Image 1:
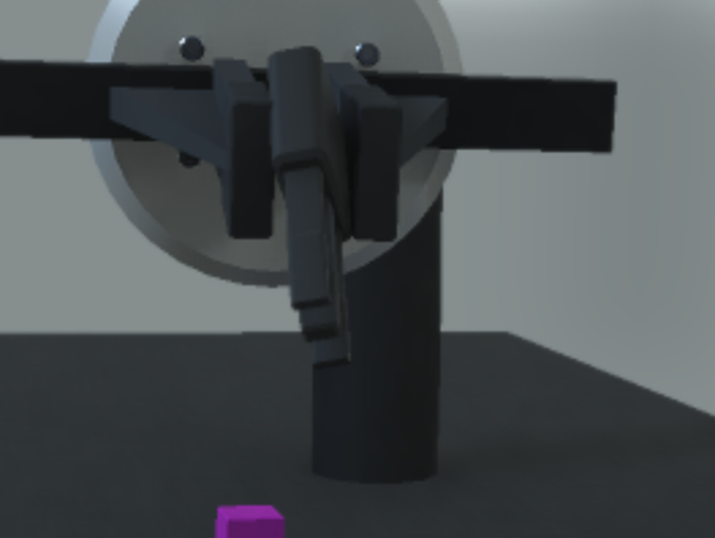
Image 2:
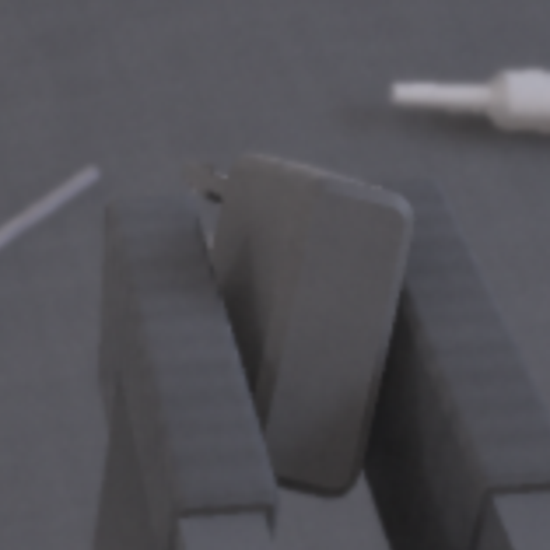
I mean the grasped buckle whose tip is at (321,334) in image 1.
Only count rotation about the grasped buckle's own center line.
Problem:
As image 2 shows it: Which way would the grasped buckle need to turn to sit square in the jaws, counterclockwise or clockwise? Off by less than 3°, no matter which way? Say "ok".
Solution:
Counterclockwise

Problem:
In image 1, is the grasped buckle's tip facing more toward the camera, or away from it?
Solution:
Toward

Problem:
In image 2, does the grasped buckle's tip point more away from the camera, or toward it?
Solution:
Away

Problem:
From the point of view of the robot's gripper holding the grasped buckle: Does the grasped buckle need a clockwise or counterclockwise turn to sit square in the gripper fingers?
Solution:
Counterclockwise
